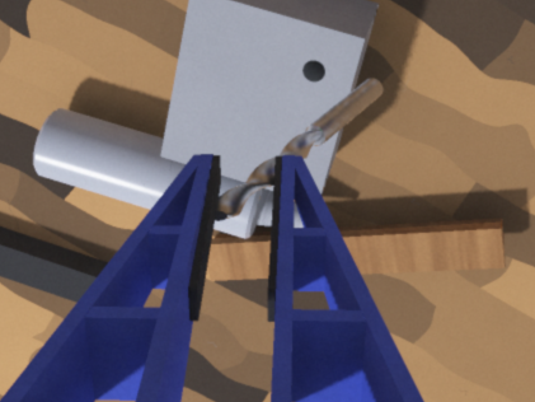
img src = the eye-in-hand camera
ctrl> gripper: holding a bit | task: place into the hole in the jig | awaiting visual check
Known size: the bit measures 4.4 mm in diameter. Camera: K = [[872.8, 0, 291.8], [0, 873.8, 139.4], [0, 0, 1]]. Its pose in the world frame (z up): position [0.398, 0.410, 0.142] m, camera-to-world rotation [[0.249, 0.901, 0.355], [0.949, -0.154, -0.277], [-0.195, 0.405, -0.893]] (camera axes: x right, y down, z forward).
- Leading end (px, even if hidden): (374, 87)
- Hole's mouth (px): (313, 71)
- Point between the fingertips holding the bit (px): (248, 168)
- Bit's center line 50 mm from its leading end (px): (239, 197)
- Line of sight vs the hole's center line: 22 deg
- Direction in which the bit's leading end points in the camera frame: [0.52, -0.41, 0.75]
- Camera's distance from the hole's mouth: 19.9 cm
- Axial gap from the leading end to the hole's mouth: 14 mm
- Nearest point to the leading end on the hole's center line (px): (302, 93)
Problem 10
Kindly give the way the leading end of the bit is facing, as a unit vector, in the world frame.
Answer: [0.03, 0.34, -0.94]
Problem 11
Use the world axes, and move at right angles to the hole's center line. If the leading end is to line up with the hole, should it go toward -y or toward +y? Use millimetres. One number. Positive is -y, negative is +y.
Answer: 15
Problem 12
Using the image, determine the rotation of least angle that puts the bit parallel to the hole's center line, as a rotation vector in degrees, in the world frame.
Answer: [-20, 2, 0]
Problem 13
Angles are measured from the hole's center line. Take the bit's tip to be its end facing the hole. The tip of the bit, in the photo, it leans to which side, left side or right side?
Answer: right
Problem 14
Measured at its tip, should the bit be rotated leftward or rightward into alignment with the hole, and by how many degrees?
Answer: Leftward, 17°
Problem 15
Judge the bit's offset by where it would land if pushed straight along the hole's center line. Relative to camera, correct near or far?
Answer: Far
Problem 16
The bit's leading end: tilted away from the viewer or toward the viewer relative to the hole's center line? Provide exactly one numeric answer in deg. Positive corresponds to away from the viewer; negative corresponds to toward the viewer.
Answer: -10
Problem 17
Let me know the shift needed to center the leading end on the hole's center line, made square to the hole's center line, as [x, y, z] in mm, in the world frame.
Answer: [-1.3, -15.5, 0.0]
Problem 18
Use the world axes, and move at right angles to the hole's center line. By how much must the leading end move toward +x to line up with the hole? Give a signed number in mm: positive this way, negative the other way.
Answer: -1
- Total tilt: 20 deg
